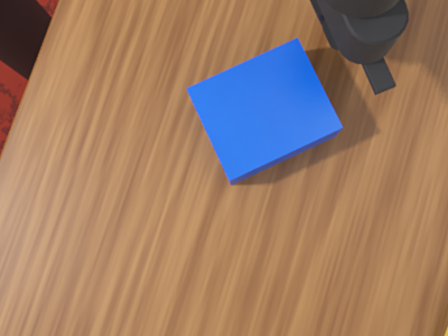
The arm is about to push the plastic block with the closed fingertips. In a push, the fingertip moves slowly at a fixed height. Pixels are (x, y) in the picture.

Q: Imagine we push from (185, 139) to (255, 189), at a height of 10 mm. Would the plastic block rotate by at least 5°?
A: Yes
